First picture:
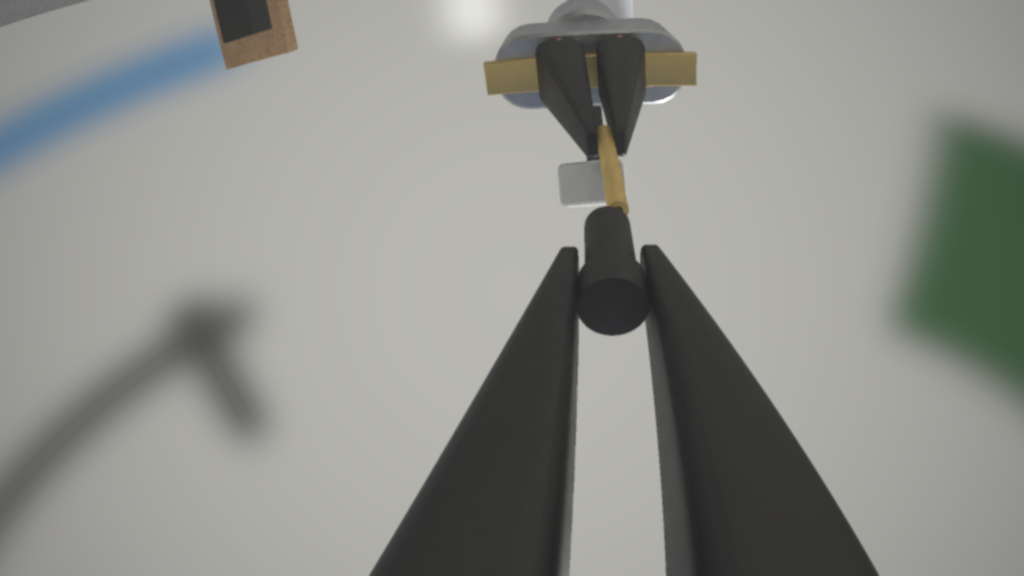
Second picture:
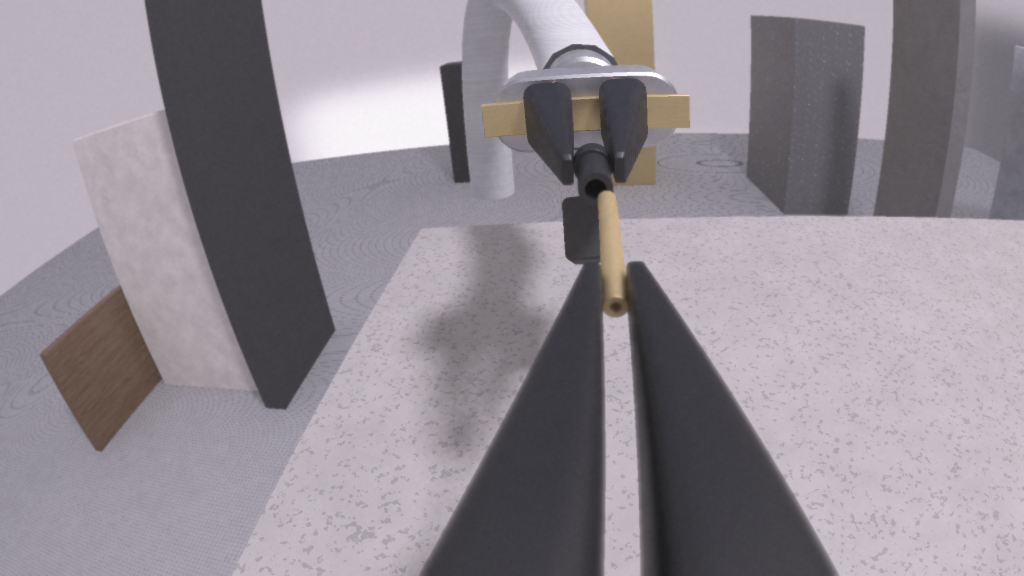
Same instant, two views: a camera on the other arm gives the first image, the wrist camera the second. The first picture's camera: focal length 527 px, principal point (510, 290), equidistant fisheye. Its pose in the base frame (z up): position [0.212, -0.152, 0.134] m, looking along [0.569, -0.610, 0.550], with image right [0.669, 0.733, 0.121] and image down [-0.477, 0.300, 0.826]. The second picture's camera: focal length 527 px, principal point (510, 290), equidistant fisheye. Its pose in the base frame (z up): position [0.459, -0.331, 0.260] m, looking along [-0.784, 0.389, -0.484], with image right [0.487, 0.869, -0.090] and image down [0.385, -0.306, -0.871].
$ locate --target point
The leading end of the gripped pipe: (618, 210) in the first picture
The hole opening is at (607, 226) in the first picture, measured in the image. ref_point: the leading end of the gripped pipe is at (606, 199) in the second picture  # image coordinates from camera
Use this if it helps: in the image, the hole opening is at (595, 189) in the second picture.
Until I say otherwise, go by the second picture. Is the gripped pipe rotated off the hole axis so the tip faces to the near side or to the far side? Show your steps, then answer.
Tip at (606, 199)
50 mm back along its center line: (613, 276)
If it were straight, that would be at (617, 267)
The difference has a component of 8.6 px to the far side
At about 3.48 px/mm, that's 8.6 / 3.48 = 2.5 mm
Its tail end leans asin(2.5 / 50) = 3° that way, so its tip points to the near side
So: Near side

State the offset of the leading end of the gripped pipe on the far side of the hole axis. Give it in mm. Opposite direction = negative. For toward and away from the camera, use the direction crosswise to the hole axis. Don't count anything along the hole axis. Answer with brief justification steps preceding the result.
Tip at (606, 199), hole at (595, 189)
Gap along the axis ≈ 8.0 mm
Pushed straight in, it lands at (605, 191)
Its miss has a component of 3.2 px to the far side
Scale that way ≈ 2.68 px/mm
Offset = 3.2 / 2.68 = 1.2 mm
So: 1.2

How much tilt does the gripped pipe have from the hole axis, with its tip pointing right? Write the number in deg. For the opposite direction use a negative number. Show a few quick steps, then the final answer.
Tip at (606, 199)
50 mm back along its center line: (613, 276)
If it were straight, that would be at (617, 267)
The difference has a component of 5.4 px left
At about 3.93 px/mm, that's 5.4 / 3.93 = 1.4 mm
Its tail end leans asin(1.4 / 50) = 2° that way, so its tip points right
So: 2

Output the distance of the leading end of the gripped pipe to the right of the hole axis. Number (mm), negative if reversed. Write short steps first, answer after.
Tip at (606, 199), hole at (595, 189)
Gap along the axis ≈ 8.0 mm
Pushed straight in, it lands at (605, 191)
Its miss has a component of 9.5 px right
Scale that way ≈ 2.84 px/mm
Offset = 9.5 / 2.84 = 3.3 mm
So: 3.3
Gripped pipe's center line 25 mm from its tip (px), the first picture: (611, 173)
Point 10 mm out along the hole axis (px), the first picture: (605, 210)
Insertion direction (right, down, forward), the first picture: [-0.12, 0.57, -0.81]
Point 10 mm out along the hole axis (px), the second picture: (596, 199)
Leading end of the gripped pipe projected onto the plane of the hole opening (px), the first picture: (619, 223)
